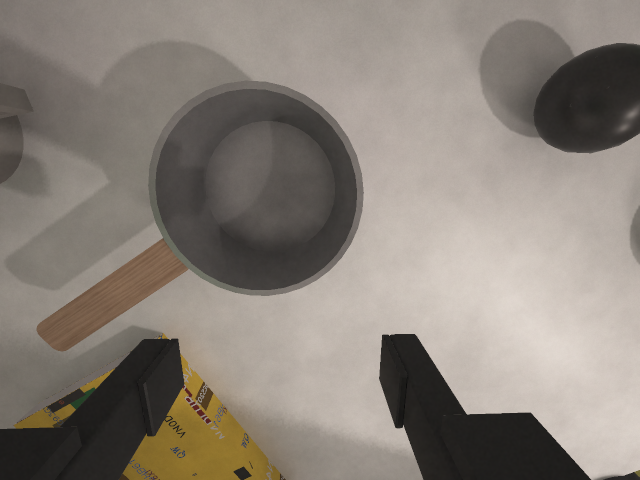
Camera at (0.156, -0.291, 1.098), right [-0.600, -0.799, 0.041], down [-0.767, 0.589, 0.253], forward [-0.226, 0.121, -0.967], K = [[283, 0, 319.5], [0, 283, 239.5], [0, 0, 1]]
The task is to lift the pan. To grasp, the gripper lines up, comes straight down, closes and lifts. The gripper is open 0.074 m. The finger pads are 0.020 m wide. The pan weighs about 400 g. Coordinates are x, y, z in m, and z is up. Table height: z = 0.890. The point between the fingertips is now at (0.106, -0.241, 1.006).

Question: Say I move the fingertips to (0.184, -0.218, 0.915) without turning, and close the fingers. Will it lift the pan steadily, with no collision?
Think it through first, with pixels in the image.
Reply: Open fingertips: (128, 201) and (247, 201)
Their height above the table: 0.025 m
Way in: clear.
The fingers overlap it by 0.032 m from their tips.
Width at the pads: 0.008 m
Once gripped, the pads press on it about 15° from head-on.
Weight: about 400 g
Center of mass: (257, 198), 0.045 m horizontally from the middle of where it's gripped
The pads can hold that.
Answer: Yes
